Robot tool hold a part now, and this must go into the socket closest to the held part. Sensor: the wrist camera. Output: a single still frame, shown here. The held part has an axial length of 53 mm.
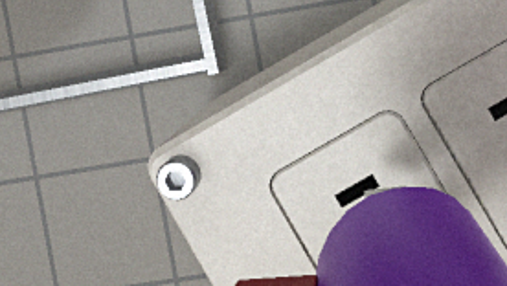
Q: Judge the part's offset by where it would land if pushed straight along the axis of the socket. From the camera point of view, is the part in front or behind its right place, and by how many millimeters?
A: In front, 1.9 mm
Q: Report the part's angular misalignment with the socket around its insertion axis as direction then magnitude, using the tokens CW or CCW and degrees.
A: CW 29
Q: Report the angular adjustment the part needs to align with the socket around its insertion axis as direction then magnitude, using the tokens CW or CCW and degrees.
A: CCW 29
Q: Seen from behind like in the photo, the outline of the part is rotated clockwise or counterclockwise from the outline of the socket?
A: clockwise
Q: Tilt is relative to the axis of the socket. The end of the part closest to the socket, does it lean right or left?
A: It leans left.
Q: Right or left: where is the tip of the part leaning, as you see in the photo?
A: left
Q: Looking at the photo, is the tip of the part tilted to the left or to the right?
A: To the left.
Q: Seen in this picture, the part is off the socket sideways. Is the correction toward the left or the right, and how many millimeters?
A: Toward the left, 1.9 mm
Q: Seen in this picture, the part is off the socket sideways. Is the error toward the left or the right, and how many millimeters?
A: Toward the right, 1.9 mm
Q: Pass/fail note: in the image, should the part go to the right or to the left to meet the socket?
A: To the left
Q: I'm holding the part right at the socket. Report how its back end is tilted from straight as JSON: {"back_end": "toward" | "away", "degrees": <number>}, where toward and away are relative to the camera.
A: {"back_end": "toward", "degrees": 16}
